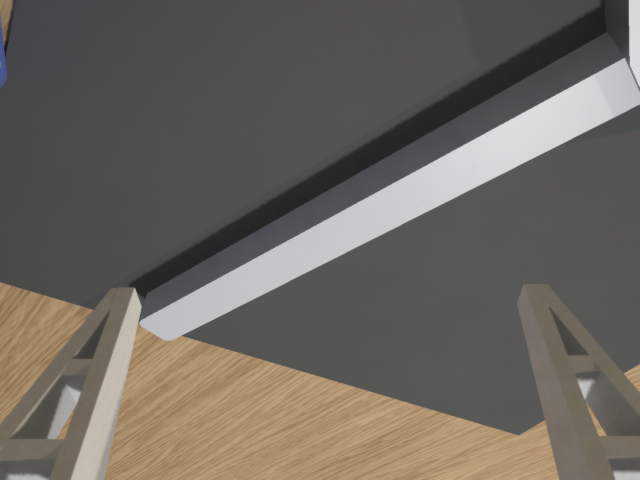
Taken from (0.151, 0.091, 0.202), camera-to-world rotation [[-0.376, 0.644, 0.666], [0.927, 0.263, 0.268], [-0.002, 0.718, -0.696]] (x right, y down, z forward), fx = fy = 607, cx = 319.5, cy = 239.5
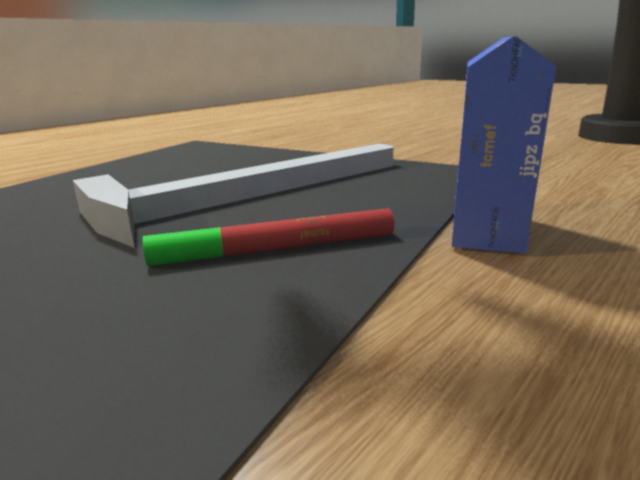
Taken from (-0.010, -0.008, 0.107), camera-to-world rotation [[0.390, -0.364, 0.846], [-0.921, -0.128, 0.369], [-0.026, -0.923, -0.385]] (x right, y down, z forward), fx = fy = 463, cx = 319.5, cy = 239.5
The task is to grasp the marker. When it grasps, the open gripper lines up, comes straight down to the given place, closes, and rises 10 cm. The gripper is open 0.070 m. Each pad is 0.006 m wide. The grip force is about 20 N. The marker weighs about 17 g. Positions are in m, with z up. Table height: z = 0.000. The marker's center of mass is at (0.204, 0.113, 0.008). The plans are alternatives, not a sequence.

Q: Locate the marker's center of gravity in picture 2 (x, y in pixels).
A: (274, 235)

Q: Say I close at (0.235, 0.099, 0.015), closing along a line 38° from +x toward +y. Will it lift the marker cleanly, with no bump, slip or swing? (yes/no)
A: no

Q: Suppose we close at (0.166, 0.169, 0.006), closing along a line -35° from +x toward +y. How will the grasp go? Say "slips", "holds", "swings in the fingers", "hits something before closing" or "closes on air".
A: slips

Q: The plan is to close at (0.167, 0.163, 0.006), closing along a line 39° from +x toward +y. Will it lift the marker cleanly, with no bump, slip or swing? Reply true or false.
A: true

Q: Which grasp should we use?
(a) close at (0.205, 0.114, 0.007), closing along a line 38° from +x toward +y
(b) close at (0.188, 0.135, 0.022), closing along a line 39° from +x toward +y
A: (a)

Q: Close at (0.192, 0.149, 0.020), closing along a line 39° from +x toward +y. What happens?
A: The fingers miss it, and close on air.
